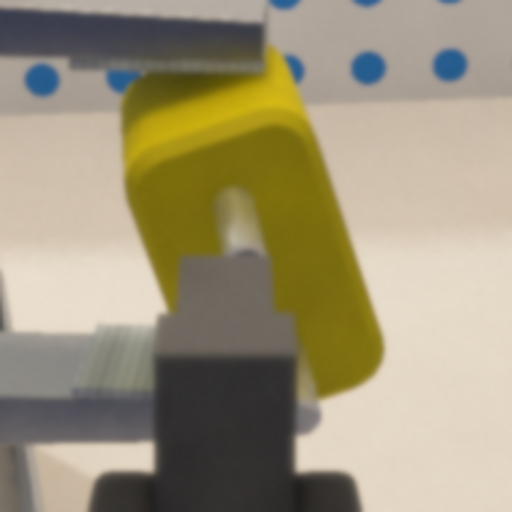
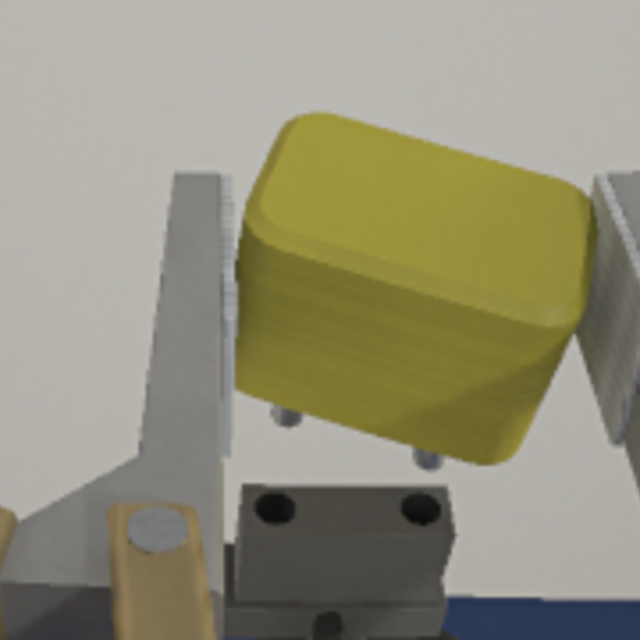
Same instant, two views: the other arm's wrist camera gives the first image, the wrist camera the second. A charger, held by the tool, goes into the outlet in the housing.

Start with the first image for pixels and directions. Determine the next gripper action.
Swing the charger's rear end 5° right and 3° away from the camera, pivoting on its leading end. Twist it 18° counterclockwise, as seen from its rear end. Move the charger 5.2 mm left. Then guide it straight in.
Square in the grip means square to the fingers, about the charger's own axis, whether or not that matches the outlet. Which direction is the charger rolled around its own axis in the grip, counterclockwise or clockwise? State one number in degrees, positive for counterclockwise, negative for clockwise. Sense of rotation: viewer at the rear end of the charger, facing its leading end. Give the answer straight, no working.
-19
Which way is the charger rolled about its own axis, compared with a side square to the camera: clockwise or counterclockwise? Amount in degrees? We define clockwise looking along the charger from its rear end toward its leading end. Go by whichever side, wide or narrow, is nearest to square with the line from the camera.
Clockwise, 6°
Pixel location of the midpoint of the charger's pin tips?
[274, 343]
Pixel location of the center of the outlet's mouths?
[225, 387]
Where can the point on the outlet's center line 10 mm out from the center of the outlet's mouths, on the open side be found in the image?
[225, 340]
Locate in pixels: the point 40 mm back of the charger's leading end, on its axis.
[238, 189]
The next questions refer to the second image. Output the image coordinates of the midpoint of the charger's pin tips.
[357, 438]
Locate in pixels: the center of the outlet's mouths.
[348, 509]
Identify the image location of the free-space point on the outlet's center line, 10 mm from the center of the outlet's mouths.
[358, 462]
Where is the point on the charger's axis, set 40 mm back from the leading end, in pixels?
[424, 226]
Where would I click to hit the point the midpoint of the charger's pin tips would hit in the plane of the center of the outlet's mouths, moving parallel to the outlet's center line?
[348, 478]
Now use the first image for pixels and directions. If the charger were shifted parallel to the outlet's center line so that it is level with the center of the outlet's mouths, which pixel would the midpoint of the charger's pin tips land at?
[277, 383]
